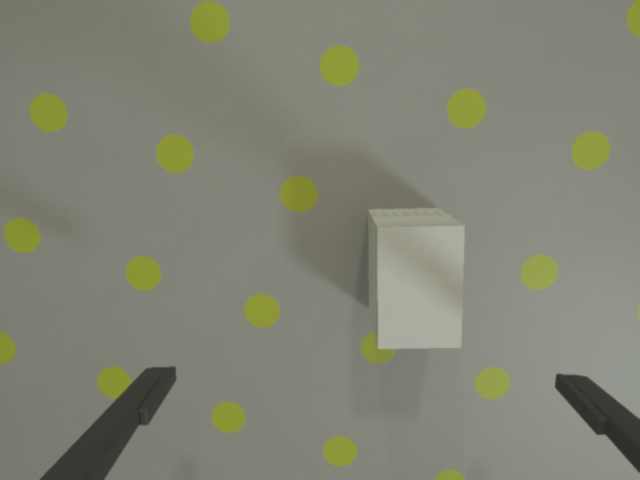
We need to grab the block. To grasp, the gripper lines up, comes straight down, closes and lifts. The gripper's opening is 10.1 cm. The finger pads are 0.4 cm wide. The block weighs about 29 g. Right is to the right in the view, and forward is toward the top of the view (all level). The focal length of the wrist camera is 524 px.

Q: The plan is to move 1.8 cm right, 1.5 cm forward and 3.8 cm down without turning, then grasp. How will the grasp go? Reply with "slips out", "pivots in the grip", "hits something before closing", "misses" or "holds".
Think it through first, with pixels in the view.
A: Open fingertips: (261, 280) and (567, 284)
Their height above the table: 1.4 cm
Way in: clear.
The fingers overlap it by 2.3 cm from their tips.
Width at the pads: 2.4 cm
Once gripped, the pads press on it head-on.
Weight: about 29 g
Center of mass: (410, 272), 0.5 cm horizontally from the middle of where it's gripped
The pads can hold that.
Answer: holds

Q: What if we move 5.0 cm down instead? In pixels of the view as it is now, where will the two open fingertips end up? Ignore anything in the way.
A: (216, 311) and (495, 316)
